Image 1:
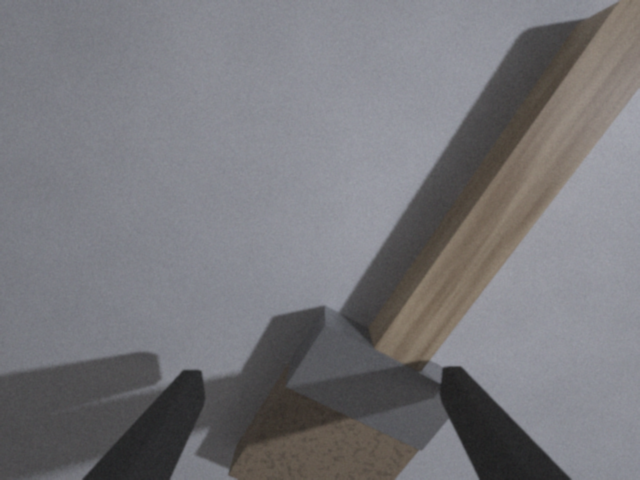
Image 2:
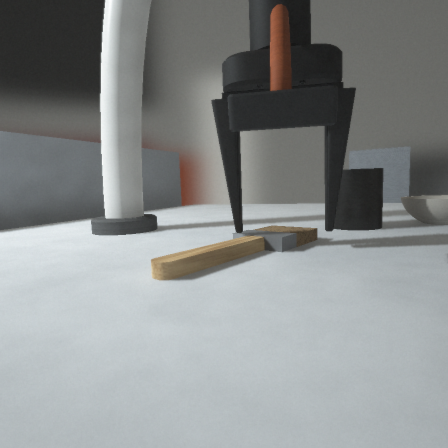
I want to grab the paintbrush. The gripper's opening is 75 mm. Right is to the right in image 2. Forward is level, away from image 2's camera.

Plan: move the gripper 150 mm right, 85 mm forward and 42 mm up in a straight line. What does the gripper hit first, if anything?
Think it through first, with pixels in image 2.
Path of the gripper's tip: (283, 231) to (399, 180)
Height above the table: 15 mm to 57 mm
After 158 mm, a finger hits the cylinder at (351, 169).
Answer: The cylinder
